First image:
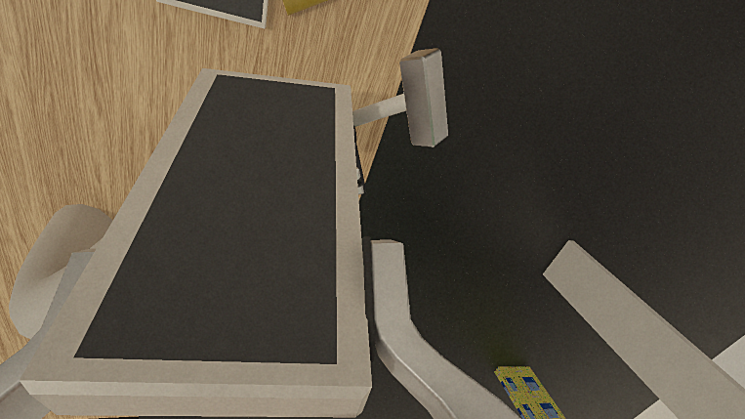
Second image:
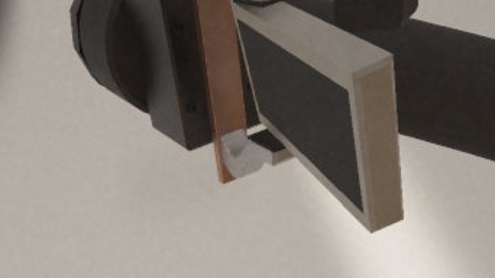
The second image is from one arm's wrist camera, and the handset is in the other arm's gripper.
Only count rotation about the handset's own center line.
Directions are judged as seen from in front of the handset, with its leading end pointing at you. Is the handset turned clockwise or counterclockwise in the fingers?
counterclockwise

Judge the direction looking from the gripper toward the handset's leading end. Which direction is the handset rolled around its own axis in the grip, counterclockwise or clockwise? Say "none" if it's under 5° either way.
clockwise
